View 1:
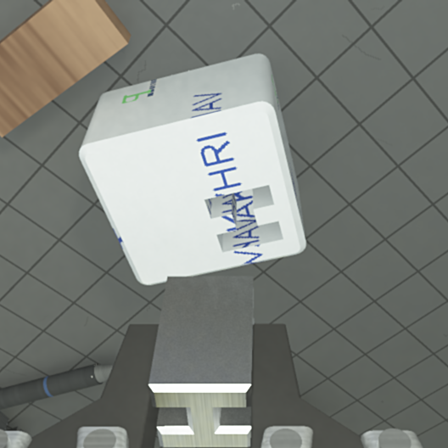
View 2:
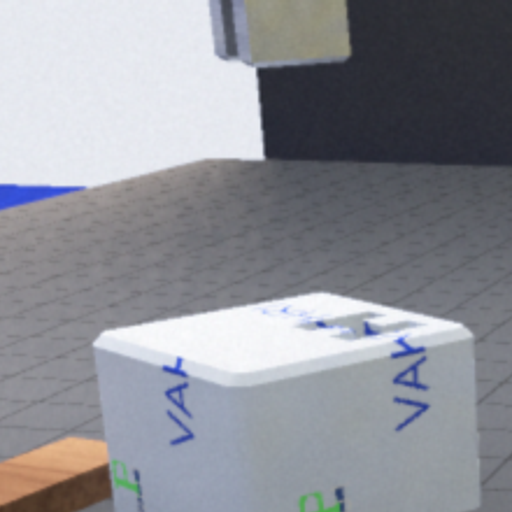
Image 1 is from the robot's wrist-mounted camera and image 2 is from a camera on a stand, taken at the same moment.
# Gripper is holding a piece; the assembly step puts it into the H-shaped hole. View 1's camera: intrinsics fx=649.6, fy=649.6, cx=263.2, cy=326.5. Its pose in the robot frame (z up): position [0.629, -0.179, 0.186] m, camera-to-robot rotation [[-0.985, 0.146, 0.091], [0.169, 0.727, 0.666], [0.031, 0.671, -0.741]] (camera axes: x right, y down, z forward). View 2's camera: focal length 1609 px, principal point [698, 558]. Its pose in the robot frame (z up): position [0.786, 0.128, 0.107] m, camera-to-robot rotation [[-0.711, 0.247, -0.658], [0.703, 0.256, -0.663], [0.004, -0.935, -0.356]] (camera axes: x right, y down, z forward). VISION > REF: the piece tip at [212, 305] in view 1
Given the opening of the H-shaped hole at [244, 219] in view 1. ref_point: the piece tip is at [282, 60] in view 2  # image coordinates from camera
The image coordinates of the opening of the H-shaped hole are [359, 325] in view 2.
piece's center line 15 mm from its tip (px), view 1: [207, 362]
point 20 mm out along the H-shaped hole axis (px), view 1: [245, 269]
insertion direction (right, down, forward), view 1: [-0.03, -0.67, 0.74]
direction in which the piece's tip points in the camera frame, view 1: [0.00, -0.69, 0.73]
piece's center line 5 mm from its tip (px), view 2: [279, 26]
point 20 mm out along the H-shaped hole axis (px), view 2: [350, 200]
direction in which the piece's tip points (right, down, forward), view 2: [0.01, 0.92, 0.39]
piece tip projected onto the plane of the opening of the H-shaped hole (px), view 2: [304, 322]
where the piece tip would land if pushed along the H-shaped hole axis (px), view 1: [217, 194]

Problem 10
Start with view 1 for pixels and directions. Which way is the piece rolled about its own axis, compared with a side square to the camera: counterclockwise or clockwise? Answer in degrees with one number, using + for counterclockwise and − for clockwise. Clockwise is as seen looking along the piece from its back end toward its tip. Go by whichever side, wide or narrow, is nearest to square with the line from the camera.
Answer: 7

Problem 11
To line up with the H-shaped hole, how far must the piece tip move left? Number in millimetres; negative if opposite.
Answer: -6.7

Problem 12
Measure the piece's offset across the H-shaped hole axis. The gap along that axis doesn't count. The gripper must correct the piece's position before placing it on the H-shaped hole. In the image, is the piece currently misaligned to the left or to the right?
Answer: To the left

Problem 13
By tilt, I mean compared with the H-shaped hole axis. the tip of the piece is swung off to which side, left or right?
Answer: right

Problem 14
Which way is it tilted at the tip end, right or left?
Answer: right

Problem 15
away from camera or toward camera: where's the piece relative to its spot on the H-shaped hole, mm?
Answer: toward camera, 6.9 mm

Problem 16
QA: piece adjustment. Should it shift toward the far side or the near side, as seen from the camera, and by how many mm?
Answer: Far side, 6.9 mm

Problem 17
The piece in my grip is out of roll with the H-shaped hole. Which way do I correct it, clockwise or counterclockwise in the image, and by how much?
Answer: Counterclockwise, by 13°.

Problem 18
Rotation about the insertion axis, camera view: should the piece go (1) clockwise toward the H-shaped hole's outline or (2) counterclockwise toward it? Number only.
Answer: 2

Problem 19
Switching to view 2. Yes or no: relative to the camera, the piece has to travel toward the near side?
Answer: Yes
